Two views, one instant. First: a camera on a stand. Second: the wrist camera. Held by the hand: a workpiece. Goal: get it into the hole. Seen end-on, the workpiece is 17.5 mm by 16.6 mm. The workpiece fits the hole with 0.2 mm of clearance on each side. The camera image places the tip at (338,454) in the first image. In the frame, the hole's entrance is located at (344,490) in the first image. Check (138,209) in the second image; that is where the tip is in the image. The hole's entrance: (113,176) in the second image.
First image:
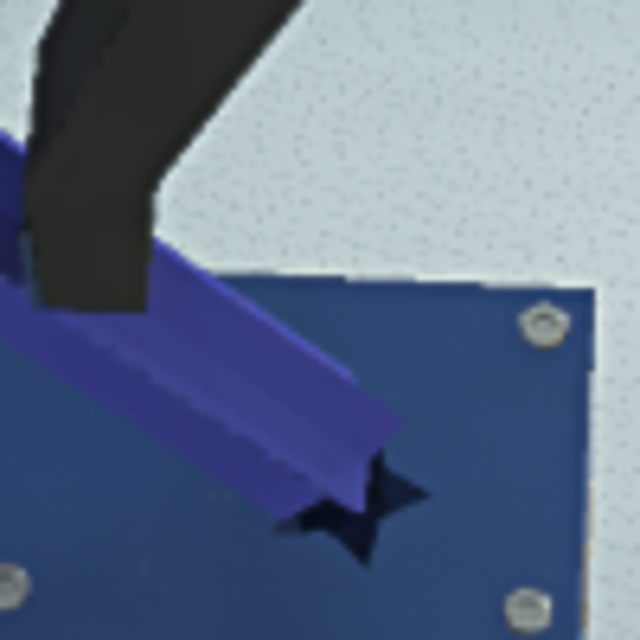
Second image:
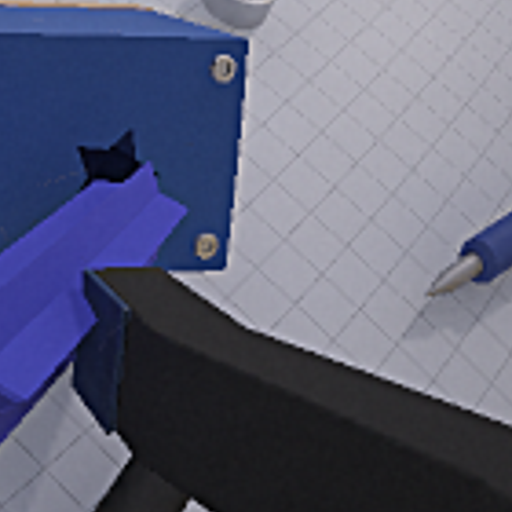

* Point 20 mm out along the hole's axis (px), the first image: (338,406)
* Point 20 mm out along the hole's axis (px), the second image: (153,205)
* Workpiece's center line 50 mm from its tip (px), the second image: (53,293)
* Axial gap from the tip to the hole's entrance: 13.8 mm
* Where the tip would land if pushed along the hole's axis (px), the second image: (112,188)
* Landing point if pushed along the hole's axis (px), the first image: (342,511)

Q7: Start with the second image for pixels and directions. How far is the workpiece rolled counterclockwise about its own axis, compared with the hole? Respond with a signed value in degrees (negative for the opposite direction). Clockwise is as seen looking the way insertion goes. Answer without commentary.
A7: 10

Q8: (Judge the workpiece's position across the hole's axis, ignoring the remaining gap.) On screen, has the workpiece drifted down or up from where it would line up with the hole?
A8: Down

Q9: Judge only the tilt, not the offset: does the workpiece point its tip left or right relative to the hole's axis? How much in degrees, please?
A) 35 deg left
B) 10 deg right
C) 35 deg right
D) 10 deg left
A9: C

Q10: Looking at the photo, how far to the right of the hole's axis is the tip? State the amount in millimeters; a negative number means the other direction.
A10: -0.1
